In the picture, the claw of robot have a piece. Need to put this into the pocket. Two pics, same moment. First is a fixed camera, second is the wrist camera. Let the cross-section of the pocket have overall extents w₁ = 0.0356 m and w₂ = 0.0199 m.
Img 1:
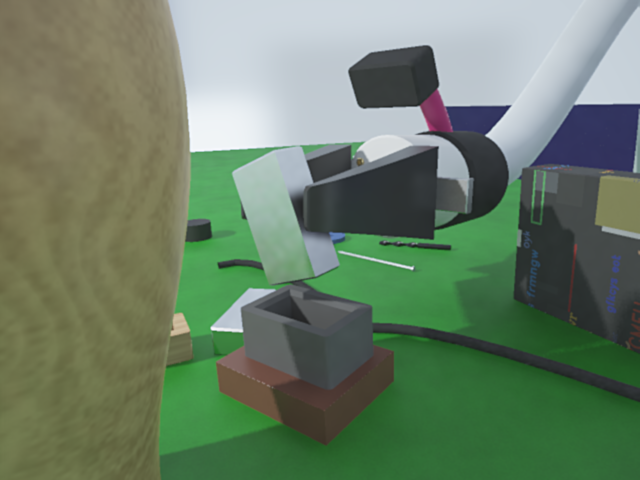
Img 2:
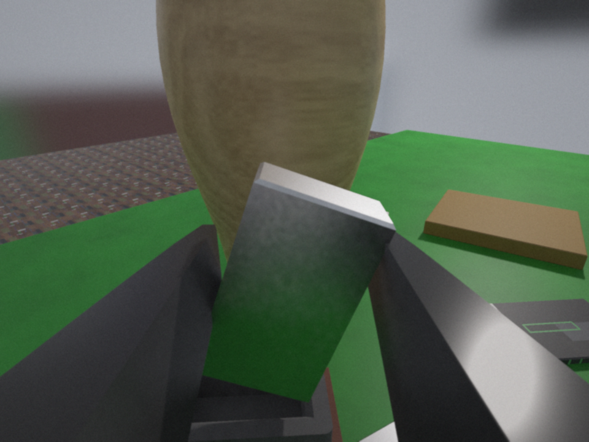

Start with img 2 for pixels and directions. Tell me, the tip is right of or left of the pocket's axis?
right
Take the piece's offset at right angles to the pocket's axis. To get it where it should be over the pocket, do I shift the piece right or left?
left
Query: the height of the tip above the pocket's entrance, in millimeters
12
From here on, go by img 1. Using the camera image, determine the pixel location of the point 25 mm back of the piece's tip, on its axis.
(286, 222)
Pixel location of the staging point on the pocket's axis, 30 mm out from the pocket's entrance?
(301, 240)
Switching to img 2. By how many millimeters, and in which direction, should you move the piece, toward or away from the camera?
5 mm away from the camera
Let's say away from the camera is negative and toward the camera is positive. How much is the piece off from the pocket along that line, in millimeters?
+5 mm
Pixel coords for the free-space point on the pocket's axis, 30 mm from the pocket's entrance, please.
(237, 303)
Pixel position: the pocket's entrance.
(243, 385)
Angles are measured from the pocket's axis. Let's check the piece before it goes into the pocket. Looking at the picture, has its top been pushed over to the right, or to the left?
Right
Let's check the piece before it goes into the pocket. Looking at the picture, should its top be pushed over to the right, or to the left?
Left
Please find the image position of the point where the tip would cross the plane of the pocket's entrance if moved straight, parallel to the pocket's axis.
(255, 397)
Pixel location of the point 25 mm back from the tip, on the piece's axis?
(283, 295)
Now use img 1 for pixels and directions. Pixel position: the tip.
(304, 277)
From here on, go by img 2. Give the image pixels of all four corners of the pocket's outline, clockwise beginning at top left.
(189, 362), (300, 357), (306, 411), (175, 418)
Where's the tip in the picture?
(253, 367)
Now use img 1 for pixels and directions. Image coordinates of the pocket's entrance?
(305, 307)
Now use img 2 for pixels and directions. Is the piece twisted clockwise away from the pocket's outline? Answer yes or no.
Yes
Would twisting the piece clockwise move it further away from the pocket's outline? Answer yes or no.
Yes
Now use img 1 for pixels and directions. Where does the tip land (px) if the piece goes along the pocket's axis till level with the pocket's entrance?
(305, 301)
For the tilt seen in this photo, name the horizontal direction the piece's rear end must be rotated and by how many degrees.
Right, 14°
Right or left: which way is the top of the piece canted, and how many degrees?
Left, 14 degrees
